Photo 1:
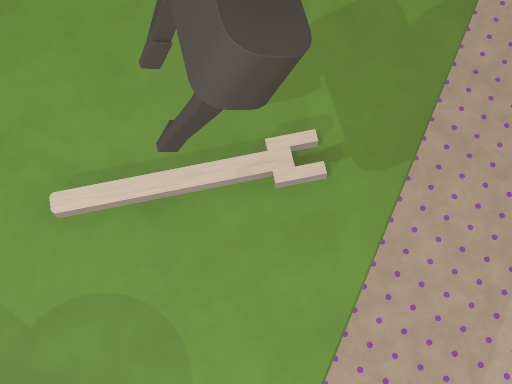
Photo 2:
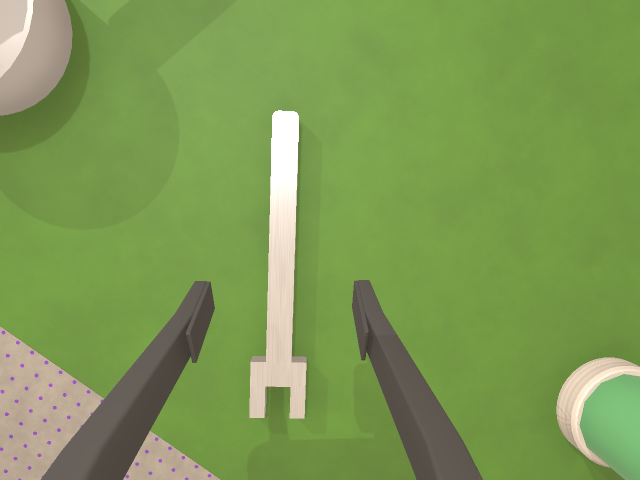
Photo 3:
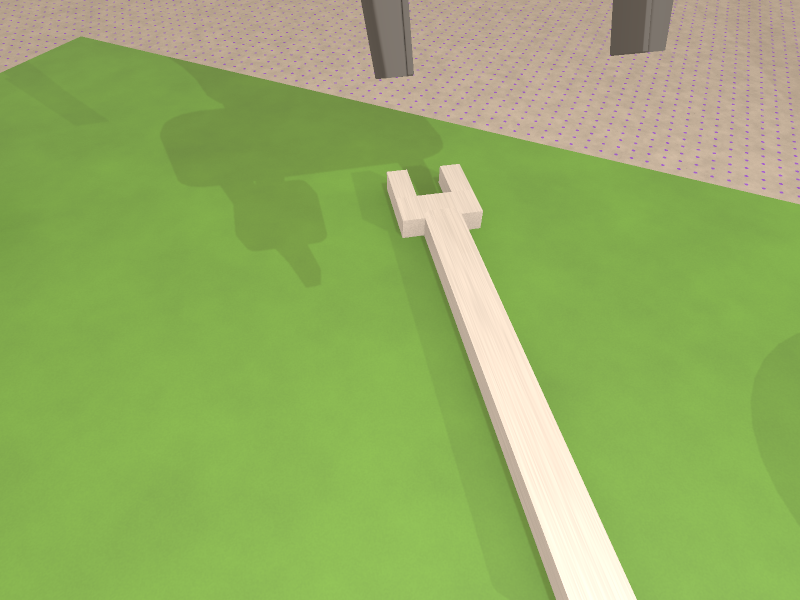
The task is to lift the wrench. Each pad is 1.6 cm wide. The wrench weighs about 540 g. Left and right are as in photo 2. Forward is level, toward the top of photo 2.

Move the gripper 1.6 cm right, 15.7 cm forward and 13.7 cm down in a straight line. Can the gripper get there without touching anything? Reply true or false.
false
